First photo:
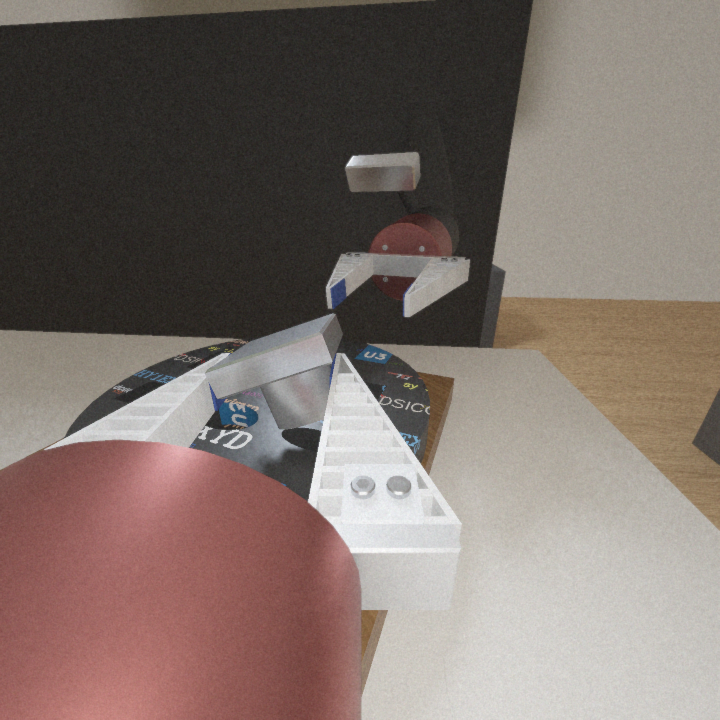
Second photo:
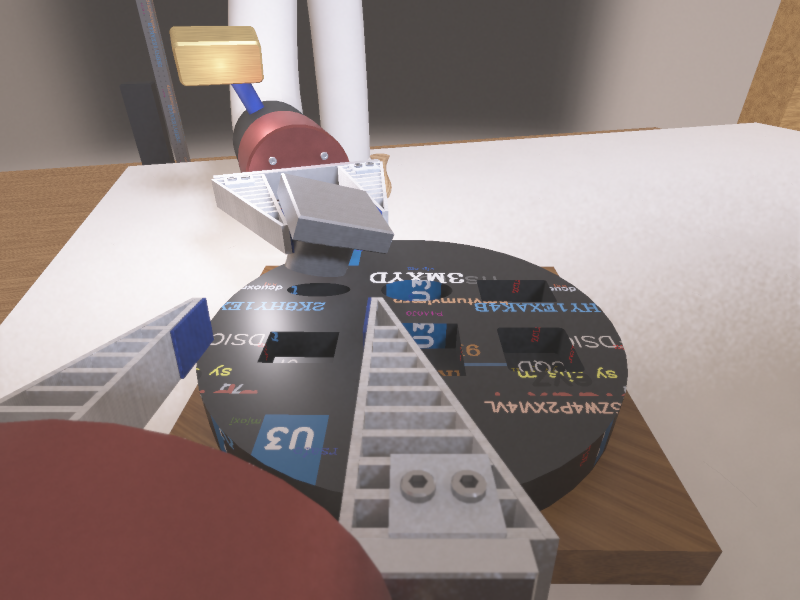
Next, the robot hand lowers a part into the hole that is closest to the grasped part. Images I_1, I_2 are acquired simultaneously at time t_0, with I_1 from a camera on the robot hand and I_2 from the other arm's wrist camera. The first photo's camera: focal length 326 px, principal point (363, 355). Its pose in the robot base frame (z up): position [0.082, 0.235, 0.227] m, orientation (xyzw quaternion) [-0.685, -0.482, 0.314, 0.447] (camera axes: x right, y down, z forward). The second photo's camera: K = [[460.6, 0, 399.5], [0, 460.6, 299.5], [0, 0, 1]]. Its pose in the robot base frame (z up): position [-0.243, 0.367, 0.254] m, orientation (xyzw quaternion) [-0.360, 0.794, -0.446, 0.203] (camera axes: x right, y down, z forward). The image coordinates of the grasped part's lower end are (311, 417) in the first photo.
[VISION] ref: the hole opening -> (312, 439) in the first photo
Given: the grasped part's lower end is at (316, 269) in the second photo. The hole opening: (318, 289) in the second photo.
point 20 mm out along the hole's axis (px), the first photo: (310, 404)
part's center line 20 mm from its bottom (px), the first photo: (295, 379)
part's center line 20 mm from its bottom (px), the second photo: (326, 237)
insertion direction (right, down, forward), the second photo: [0.00, 0.85, 0.52]
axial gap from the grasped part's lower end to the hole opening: 12.8 mm
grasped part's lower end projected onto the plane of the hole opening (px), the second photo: (318, 289)
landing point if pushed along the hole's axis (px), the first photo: (313, 439)
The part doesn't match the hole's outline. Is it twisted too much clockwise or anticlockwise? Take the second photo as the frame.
anticlockwise
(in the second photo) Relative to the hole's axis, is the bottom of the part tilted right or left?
left
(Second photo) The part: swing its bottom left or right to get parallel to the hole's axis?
right
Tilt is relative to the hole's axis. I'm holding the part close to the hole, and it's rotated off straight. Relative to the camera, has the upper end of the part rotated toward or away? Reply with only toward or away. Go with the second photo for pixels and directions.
toward
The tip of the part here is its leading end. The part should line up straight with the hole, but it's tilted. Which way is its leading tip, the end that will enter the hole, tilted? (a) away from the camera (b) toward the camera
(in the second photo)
a
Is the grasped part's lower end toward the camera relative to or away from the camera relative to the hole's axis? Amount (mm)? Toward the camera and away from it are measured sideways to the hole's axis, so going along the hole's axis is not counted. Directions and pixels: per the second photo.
0.1 mm toward
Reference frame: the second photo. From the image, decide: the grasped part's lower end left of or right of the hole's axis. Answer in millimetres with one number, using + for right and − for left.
-0.3
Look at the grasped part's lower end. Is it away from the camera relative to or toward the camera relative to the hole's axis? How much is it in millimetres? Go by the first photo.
0.0 mm
